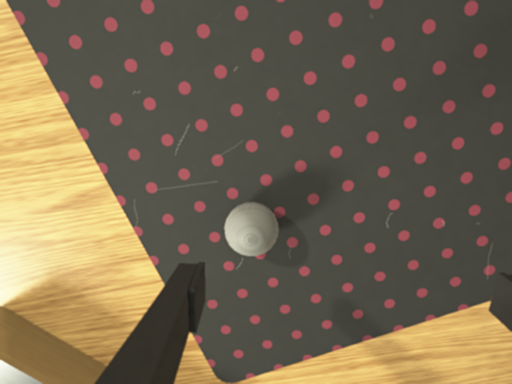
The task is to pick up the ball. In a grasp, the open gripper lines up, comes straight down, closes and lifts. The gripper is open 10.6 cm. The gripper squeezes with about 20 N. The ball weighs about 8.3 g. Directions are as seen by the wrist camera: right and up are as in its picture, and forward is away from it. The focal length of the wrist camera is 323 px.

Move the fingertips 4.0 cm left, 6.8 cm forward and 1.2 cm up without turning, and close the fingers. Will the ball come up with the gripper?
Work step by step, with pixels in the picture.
Open fingertips: (154, 227) and (336, 233)
Their height above the table: 0.8 cm
Way in: clear.
The fingers overlap it by 2.2 cm from their tips.
Width at the pads: 2.9 cm
Once gripped, the pads press on it head-on.
Weight: about 8.3 g
Center of mass: (251, 229), 0.4 cm horizontally from the middle of where it's gripped
The pads can hold that.
Answer: Yes.
